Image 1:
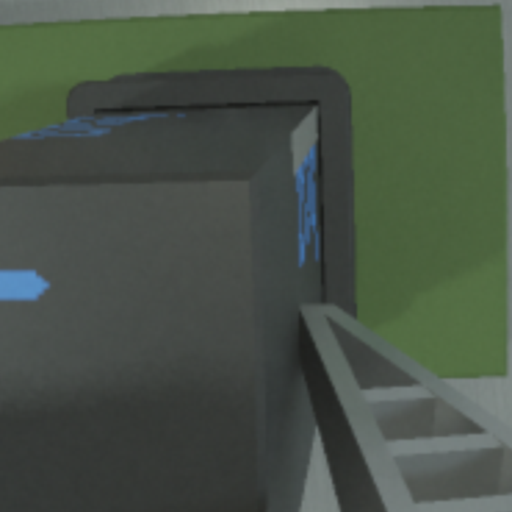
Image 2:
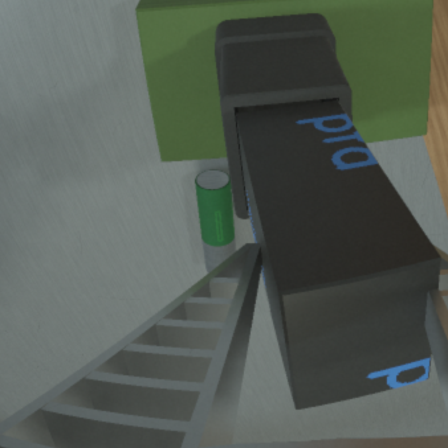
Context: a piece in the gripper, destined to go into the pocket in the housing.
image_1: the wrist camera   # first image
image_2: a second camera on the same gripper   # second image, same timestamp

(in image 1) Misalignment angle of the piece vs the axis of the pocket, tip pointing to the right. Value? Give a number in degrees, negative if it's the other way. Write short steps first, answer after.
Tip at (210,250)
50 mm back along its center line: (111,374)
If it were straight, that would be at (161,330)
The difference has a component of 50.2 px to the left
At about 13.67 px/mm, that's 50.2 / 13.67 = 3.7 mm
Its back end leans asin(3.7 / 50) = 4° that way, so its tip points to the right
So: +4
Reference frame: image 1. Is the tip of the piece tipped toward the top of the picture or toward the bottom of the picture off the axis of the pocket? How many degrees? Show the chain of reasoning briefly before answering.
Tip at (210,250)
50 mm back along its center line: (111,374)
If it were straight, that would be at (161,330)
The difference has a component of 46.2 px toward the bottom of the picture
At about 13.55 px/mm, that's 46.2 / 13.55 = 3.4 mm
Its back end leans asin(3.4 / 50) = 4° that way, so its tip points toward the top of the picture
So: Up, 4°
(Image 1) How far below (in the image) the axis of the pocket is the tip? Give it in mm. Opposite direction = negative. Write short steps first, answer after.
Tip at (210,250), pocket at (211,248)
Gap along the axis ≈ 2.1 mm
Pushed straight in, it lands at (211,248)
Its miss has a component of 0.7 px toward the bottom of the picture
Scale that way ≈ 8.63 px/mm
Offset = 0.7 / 8.63 = 0.1 mm
So: +0.1
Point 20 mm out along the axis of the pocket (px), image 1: (197,271)
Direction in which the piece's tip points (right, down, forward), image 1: [0.22, -0.16, 0.96]
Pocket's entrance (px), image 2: (290,157)
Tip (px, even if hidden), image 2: (291,161)
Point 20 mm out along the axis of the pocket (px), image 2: (300,205)
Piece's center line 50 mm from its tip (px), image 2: (342,293)
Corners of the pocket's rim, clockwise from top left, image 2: (233,107), (339,97), (341,200), (246,210)
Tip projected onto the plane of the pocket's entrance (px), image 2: (290,157)
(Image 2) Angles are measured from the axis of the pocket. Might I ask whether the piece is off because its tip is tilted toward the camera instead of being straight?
No
